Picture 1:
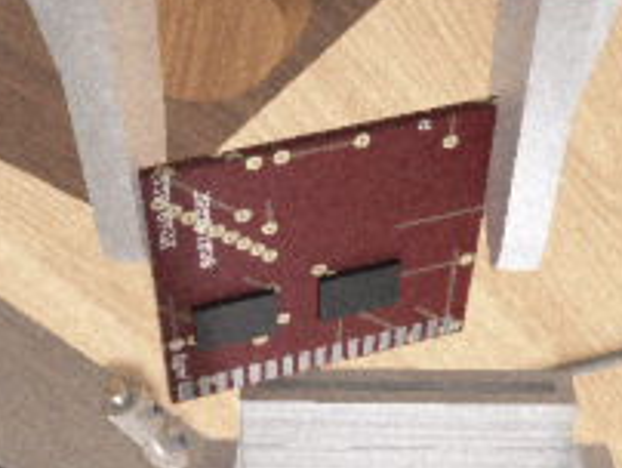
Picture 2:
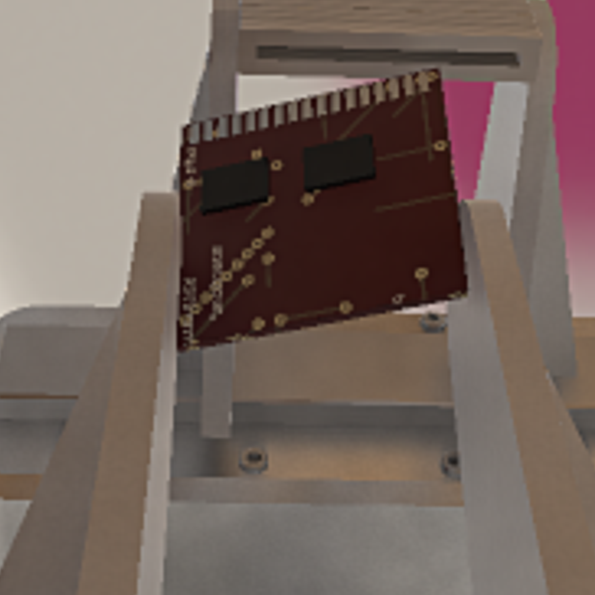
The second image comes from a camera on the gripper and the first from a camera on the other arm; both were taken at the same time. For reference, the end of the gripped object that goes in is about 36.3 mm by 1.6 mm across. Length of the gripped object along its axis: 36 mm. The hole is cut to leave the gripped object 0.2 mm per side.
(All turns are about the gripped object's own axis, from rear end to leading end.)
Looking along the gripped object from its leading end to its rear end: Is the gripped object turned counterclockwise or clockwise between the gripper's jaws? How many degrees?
clockwise, 19 degrees
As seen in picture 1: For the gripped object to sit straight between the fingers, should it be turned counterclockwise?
no
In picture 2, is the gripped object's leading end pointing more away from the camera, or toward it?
away
